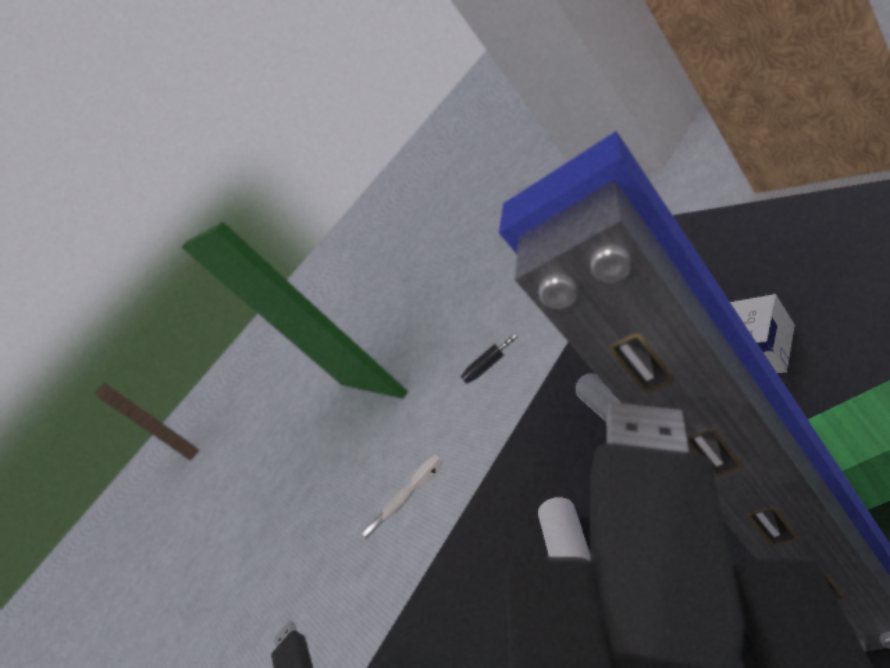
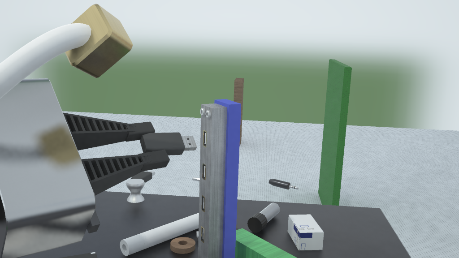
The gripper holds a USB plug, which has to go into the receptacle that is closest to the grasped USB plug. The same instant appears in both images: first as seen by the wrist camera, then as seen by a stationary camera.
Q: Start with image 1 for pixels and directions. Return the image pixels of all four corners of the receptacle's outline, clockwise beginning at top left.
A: x=612, y=347, x=636, y=336, x=671, y=379, x=646, y=389
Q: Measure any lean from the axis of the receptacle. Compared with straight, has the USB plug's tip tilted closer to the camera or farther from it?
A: Farther from the camera.
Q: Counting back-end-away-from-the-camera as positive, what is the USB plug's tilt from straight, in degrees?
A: -4 degrees
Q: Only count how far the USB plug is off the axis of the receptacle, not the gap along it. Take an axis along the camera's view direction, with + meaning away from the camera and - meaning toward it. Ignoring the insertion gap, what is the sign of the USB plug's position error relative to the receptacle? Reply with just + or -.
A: +
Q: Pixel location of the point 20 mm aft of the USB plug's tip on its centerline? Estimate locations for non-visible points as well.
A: x=652, y=510
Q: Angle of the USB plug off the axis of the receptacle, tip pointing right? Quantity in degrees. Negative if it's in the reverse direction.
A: 1
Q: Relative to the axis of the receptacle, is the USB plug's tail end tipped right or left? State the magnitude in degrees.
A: 1° left
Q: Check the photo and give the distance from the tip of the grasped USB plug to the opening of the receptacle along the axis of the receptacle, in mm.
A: 8.4
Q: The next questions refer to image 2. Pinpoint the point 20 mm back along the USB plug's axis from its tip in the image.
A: x=171, y=143
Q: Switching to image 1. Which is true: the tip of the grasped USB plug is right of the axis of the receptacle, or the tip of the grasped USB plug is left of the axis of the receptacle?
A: Left
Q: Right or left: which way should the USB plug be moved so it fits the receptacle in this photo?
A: right
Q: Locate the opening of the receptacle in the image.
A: x=642, y=363
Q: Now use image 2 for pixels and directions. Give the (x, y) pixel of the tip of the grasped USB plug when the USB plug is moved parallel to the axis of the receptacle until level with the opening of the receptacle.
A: x=203, y=142
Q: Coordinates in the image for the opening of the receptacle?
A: x=204, y=138
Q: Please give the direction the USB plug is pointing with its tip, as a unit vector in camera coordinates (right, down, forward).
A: [0.86, -0.01, 0.51]
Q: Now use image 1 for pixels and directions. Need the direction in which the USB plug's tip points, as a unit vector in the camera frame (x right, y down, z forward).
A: [0.18, -0.59, 0.79]
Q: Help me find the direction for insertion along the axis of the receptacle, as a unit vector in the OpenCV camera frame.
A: [0.14, -0.63, 0.76]
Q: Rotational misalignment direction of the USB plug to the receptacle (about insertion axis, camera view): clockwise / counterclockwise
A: counterclockwise
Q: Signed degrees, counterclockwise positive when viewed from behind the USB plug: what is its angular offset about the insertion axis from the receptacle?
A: +52
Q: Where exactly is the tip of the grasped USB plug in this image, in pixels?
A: x=643, y=414
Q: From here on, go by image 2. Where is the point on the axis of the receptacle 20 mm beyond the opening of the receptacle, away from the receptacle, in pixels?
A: x=182, y=141
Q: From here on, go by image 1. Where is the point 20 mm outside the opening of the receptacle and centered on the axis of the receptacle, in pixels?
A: x=654, y=452
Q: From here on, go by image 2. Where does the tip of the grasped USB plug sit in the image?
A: x=194, y=143
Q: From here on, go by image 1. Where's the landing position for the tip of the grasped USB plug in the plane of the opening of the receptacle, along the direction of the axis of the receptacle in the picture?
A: x=638, y=380
